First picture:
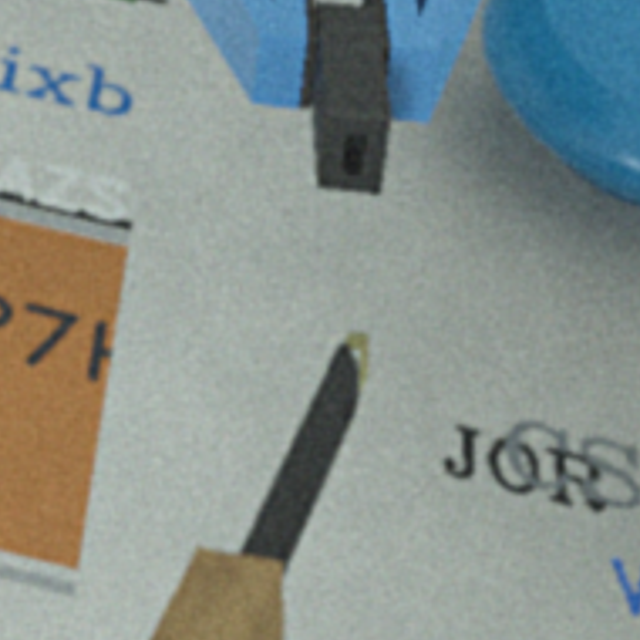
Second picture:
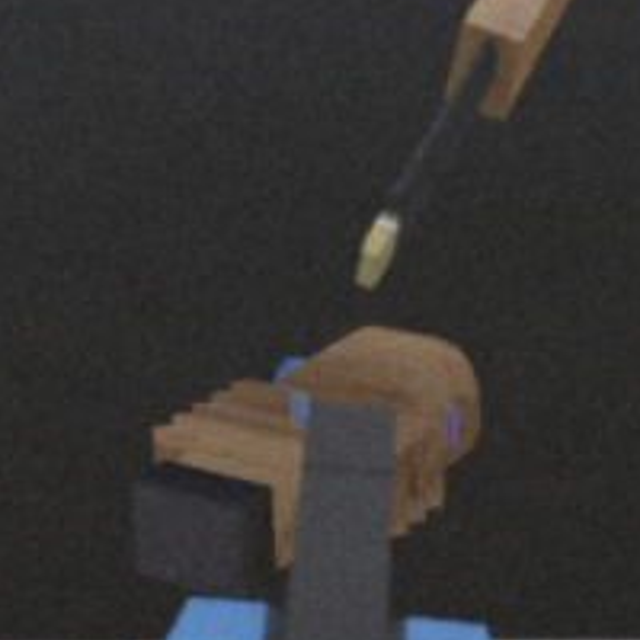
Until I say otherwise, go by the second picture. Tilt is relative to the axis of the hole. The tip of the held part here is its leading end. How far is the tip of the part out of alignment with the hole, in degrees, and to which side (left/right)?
16 degrees, left
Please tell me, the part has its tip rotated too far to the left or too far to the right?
Too far to the left.
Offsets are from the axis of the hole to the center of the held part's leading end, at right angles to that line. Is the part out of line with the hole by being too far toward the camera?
No
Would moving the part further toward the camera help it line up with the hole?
Yes
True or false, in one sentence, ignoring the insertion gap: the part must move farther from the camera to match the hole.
False, it must not move farther from the camera.
